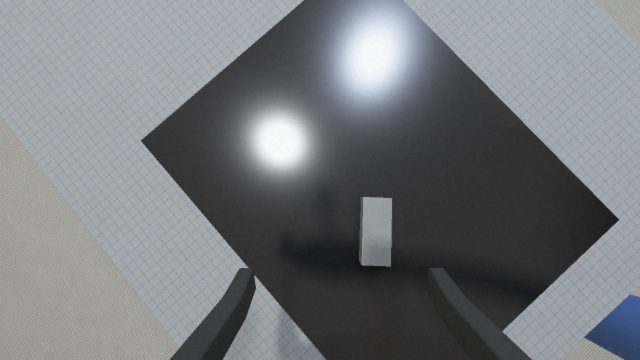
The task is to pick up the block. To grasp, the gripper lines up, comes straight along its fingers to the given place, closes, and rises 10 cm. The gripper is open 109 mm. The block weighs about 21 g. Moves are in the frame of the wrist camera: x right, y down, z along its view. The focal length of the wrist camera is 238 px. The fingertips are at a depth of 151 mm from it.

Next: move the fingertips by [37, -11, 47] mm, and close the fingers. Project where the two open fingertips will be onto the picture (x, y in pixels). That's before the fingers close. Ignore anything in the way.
[315, 242] and [446, 242]

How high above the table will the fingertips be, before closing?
27 mm

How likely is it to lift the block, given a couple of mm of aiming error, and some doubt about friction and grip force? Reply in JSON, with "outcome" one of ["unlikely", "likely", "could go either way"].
{"outcome": "unlikely"}

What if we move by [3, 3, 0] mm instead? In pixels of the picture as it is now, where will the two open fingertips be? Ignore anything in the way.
[259, 284] and [431, 284]

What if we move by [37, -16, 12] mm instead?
[313, 248] and [472, 248]

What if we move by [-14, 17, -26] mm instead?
[215, 332] and [422, 332]
